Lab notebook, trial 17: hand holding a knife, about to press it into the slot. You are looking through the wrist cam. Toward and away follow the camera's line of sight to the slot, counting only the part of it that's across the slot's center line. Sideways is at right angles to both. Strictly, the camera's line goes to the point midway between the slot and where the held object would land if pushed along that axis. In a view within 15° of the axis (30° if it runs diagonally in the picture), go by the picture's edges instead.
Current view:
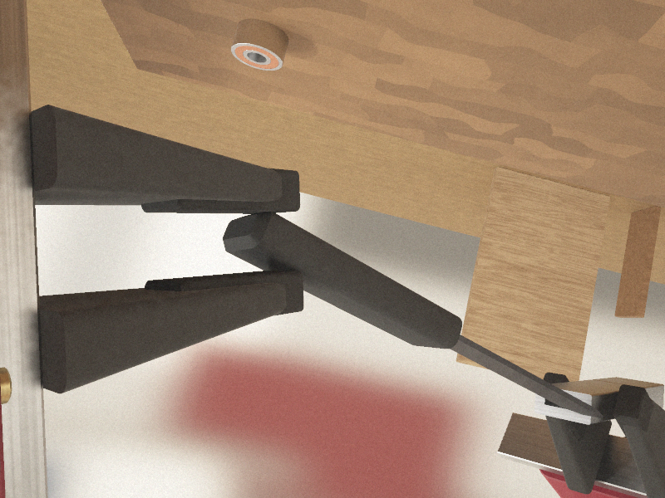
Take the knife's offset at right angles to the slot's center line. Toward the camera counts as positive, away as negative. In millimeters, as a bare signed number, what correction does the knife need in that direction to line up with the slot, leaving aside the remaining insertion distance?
-10.4
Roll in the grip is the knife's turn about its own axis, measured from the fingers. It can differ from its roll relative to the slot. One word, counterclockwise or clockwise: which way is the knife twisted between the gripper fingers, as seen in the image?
counterclockwise
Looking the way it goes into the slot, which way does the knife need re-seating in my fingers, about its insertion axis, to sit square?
Clockwise
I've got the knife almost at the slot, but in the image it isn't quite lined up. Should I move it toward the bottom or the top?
top
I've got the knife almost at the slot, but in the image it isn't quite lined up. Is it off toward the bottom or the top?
bottom
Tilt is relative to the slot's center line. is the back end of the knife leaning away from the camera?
yes
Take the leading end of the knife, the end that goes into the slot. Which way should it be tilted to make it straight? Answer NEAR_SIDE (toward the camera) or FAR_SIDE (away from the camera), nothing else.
FAR_SIDE
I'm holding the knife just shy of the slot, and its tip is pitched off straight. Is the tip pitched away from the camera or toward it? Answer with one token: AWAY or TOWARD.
TOWARD
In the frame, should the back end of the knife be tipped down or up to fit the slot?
down
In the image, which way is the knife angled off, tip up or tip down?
Tip down
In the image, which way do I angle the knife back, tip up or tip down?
Tip up
